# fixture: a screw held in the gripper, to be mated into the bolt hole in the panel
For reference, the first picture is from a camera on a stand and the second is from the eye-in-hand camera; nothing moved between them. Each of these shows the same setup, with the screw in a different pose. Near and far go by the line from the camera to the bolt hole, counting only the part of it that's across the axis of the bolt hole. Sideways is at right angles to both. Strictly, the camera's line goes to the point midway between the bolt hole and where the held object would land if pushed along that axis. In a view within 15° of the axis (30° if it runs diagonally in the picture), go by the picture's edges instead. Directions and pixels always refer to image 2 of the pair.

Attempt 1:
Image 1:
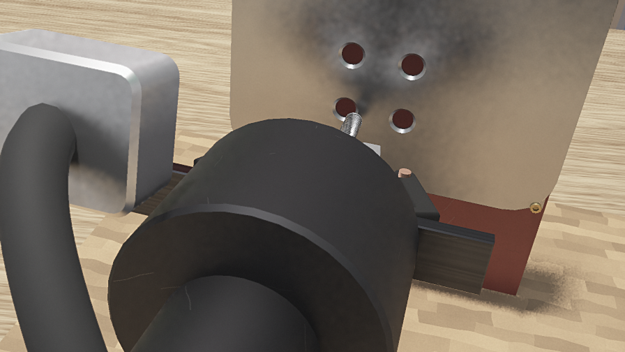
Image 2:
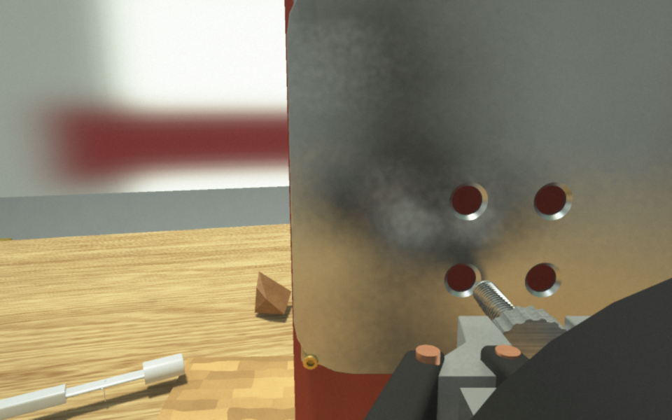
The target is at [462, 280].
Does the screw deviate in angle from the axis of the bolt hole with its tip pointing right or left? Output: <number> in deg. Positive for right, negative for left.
+0.3

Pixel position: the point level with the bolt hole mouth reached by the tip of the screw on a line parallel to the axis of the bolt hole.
[479, 284]

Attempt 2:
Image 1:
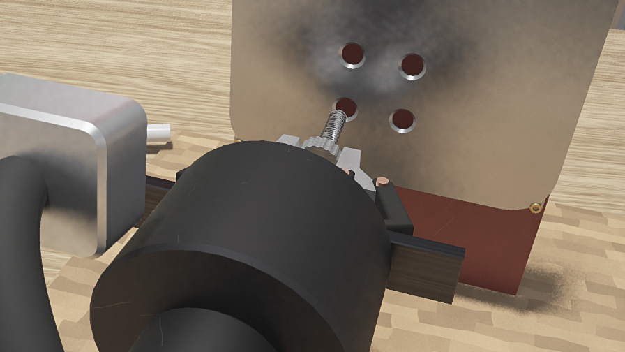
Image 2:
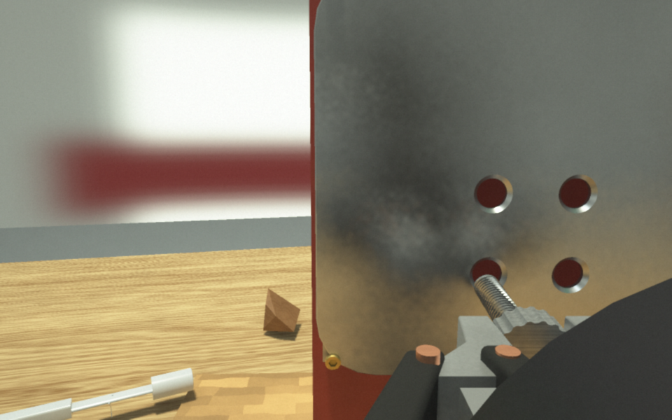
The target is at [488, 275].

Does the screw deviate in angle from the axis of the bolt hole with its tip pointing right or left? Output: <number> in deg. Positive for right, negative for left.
+0.8

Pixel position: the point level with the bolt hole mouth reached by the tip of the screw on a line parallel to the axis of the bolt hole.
[482, 281]

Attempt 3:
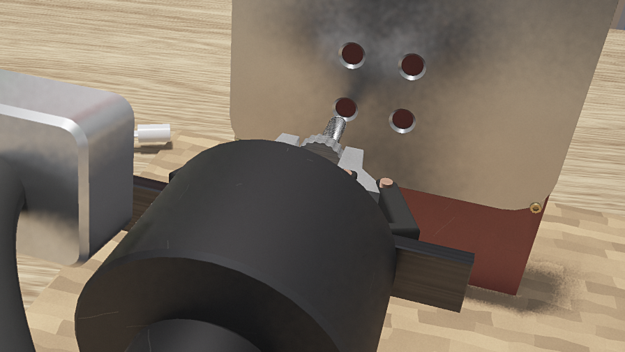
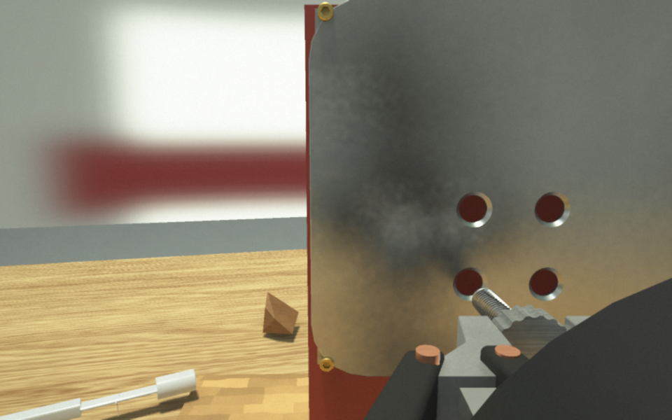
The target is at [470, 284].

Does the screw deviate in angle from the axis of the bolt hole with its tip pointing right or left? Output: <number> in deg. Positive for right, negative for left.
-0.1

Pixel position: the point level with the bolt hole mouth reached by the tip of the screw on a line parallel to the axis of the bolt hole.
[470, 284]

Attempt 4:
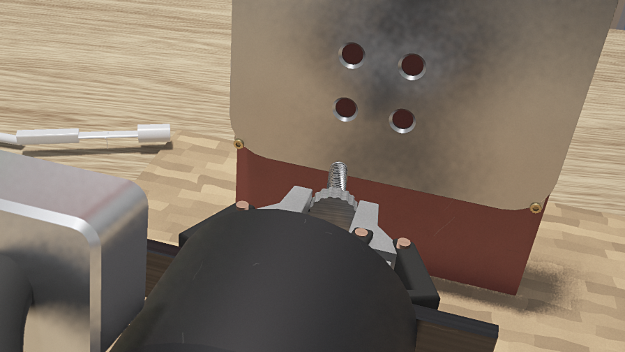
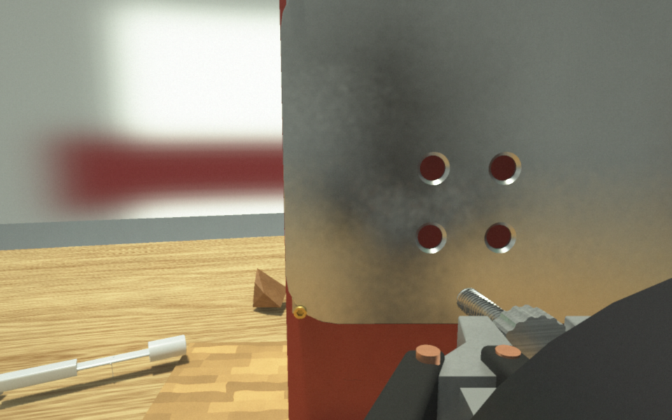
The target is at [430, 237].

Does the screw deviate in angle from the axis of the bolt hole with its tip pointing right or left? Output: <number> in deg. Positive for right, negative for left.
-9.3

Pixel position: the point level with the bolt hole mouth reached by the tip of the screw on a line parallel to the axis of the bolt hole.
[443, 269]

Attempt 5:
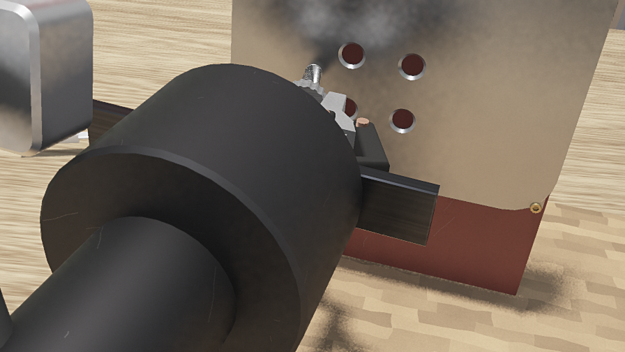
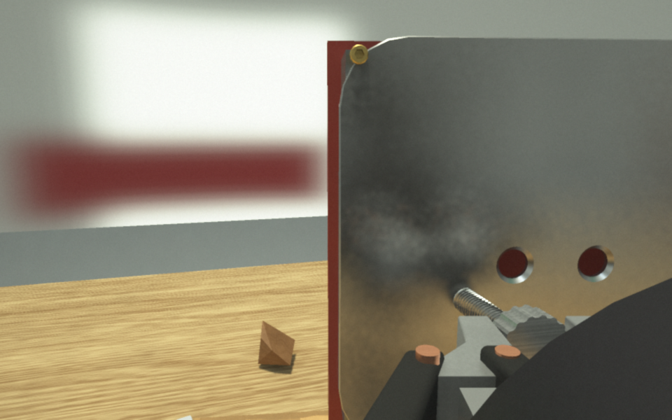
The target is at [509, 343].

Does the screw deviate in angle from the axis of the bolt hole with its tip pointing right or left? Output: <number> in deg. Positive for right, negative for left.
-5.5

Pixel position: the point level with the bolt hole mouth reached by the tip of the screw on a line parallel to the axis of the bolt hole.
[463, 298]

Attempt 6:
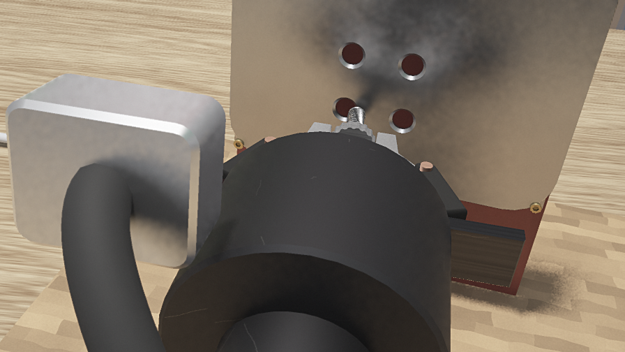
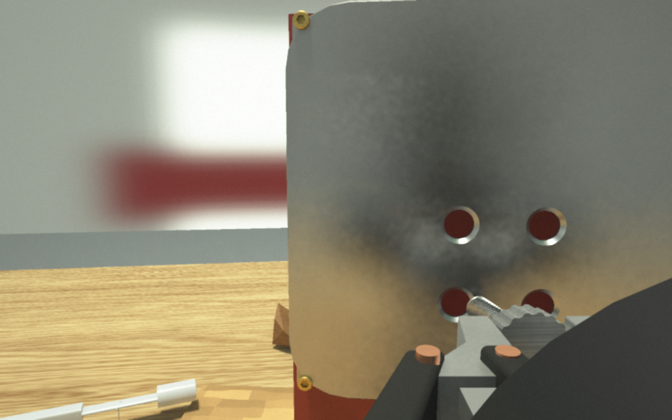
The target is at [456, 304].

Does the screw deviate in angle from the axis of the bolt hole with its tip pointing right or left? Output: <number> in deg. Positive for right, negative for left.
-8.9

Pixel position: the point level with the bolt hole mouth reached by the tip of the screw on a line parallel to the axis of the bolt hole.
[475, 304]
